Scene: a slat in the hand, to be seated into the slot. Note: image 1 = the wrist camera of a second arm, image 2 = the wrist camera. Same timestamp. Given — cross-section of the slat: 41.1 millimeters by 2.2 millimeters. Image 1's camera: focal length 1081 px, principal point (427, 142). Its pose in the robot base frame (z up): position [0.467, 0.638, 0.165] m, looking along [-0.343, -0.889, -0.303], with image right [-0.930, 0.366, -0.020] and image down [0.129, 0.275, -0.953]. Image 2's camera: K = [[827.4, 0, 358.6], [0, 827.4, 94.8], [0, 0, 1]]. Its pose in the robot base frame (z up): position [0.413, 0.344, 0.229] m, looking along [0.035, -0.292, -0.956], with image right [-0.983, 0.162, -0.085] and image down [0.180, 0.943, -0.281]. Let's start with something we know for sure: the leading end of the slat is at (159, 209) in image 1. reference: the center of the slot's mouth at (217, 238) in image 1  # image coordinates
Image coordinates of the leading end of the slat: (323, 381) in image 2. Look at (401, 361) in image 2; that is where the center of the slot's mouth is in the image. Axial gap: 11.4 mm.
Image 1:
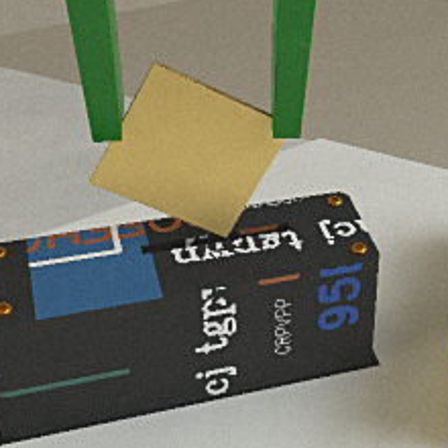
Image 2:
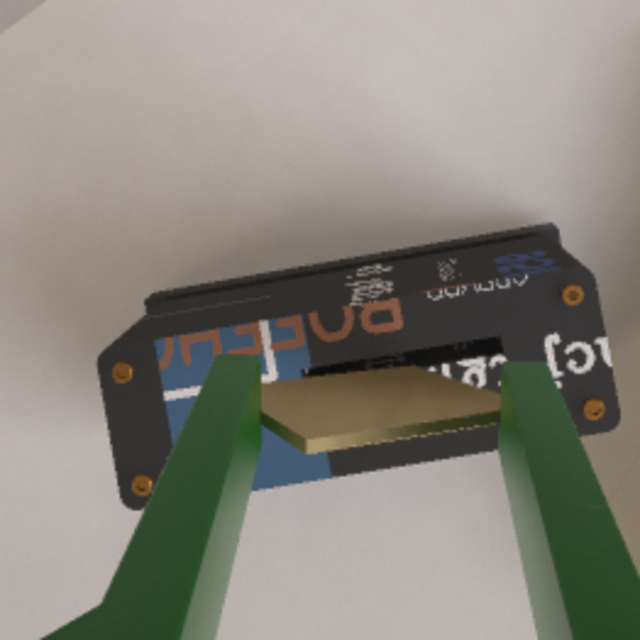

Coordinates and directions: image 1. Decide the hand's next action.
Tilt the slat's back end 29 deg left and 7 deg closer to the camera, pivoting on its leading end. Roll it 11 deg counterclockwise, as seen from its back end. Shift the slat 15.6 mm right. Then slide it straight in.
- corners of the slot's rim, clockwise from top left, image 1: (140, 246), (288, 222), (291, 230), (142, 254)
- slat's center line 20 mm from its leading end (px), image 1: (192, 151)
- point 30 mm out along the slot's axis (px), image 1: (214, 150)
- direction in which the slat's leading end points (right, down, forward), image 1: [-0.52, 0.81, 0.28]
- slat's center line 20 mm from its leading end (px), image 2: (370, 402)
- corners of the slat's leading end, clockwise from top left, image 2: (223, 386), (413, 365), (413, 376), (223, 399)
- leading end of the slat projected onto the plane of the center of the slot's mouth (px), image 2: (328, 363)
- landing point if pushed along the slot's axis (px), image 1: (161, 241)

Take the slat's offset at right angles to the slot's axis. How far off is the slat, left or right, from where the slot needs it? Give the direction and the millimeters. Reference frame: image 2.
15.4 mm left

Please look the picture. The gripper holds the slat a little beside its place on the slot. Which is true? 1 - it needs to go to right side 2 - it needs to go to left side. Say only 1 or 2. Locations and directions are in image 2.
1
